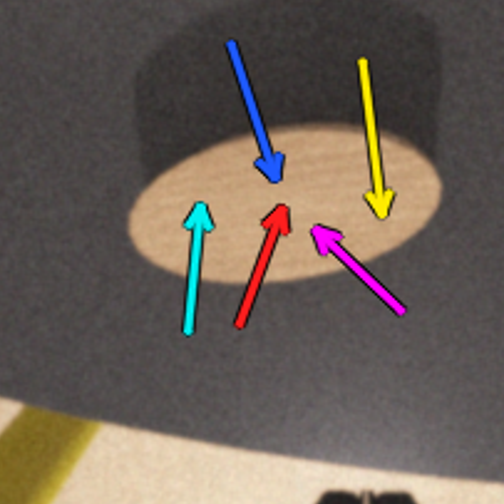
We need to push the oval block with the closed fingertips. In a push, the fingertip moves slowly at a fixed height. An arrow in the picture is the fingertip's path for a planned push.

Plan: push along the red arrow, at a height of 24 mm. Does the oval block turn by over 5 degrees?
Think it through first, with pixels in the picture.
The push goes from [239, 324] to [282, 209].
In the picture, it goes mostly up.
The center of mass is at [282, 201]. Projected to the push's height, it's at [280, 205].
The push's line passes through the center of mass.
Pushing up, through the center of mass, slides it with almost no turn.
Answer: No
